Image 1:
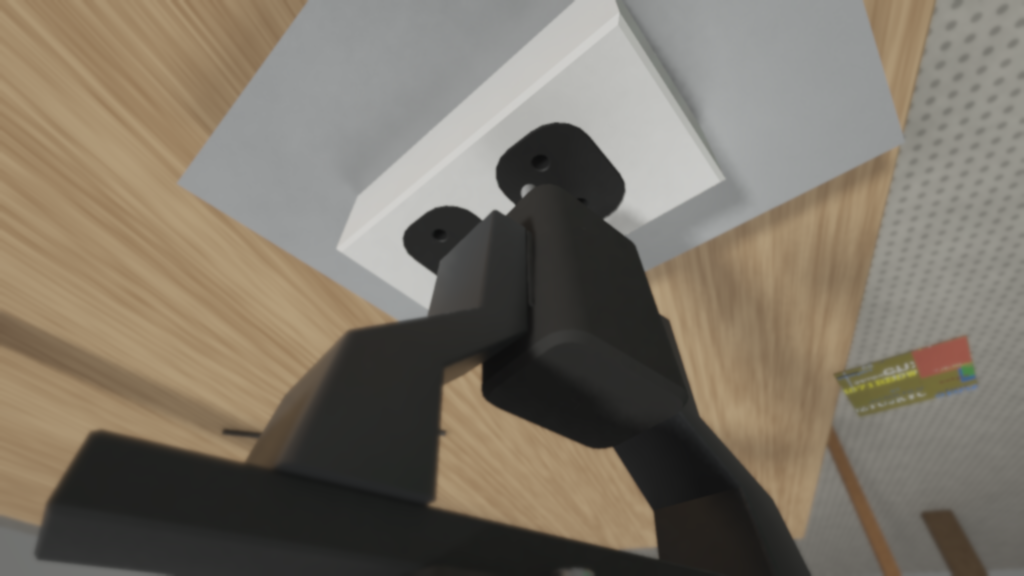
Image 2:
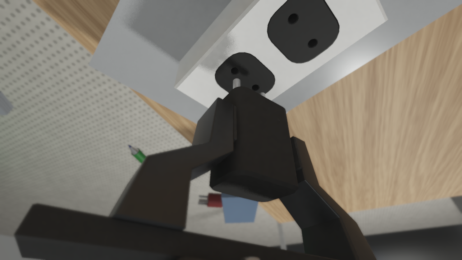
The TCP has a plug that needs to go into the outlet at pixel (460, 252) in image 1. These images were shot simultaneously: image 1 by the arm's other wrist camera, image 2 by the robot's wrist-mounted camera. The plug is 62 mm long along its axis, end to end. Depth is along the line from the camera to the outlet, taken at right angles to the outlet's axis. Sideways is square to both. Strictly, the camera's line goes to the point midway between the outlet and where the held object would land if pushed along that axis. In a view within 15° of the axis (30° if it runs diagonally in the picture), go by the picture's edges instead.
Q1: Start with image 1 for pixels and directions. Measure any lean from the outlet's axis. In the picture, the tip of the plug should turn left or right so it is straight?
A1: right

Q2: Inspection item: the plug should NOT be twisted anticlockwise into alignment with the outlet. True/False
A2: True

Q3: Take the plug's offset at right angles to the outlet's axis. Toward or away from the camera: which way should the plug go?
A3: Away from the camera

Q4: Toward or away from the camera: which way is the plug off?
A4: Toward the camera

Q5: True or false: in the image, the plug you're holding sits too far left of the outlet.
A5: False

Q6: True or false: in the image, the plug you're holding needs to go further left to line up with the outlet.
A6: True

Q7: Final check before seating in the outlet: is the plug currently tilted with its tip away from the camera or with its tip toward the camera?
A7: It is tilted with its tip 4° away from the camera.

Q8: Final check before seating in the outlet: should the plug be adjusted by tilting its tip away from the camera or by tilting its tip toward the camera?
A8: It should be adjusted by tilting its tip 4° toward the camera.
